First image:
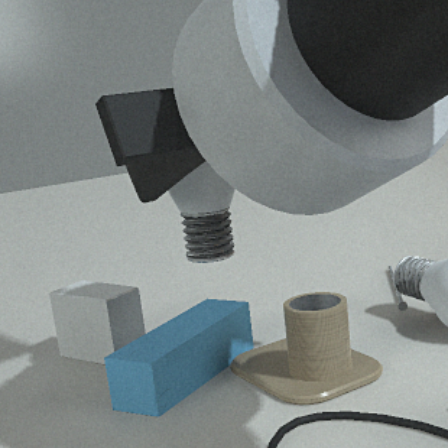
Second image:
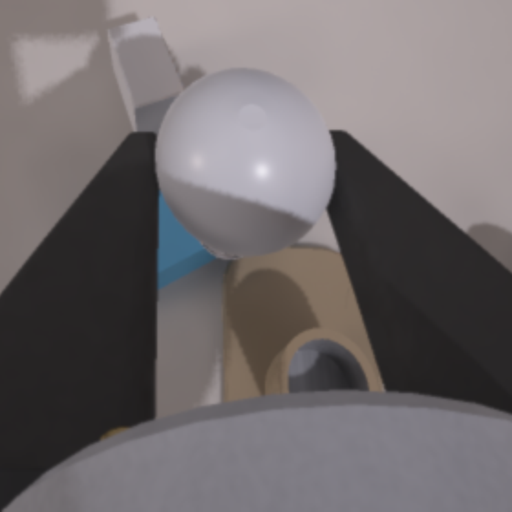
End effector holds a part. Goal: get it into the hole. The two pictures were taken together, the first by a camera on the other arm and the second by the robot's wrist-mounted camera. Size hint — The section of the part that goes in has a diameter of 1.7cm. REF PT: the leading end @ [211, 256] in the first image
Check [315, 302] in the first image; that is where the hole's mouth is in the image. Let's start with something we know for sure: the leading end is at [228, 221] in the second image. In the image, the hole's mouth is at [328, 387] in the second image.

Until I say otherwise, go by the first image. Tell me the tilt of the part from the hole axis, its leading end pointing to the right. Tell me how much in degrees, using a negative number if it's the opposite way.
0
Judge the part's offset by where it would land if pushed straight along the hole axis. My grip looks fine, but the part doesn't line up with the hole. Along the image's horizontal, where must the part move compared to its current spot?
To the right of it.
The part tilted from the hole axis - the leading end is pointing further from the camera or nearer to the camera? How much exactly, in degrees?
0°
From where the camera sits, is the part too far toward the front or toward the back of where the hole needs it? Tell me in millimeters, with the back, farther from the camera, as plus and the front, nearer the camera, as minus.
+13.2 mm
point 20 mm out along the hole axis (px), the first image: [309, 244]
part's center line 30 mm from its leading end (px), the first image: [200, 169]
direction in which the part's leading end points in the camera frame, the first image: [0.07, 0.96, 0.27]
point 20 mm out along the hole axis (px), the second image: [350, 376]
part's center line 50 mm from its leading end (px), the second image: [251, 123]
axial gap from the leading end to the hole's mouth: 16.1 mm
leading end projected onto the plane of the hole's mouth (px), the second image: [223, 241]
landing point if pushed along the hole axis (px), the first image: [216, 300]
